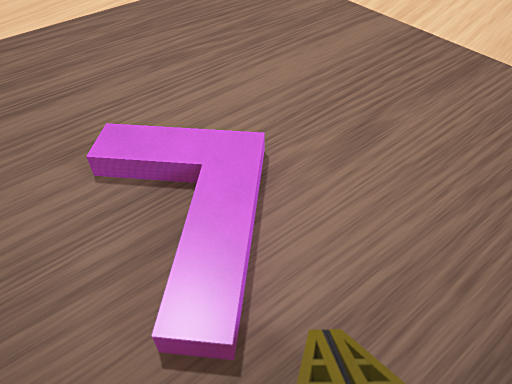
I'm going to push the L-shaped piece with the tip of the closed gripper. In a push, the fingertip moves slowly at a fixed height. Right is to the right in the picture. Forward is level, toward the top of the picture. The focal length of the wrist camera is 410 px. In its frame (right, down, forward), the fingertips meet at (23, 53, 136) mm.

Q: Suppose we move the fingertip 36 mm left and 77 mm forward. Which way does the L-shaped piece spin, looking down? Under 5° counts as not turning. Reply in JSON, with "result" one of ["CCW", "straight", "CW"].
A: {"result": "straight"}
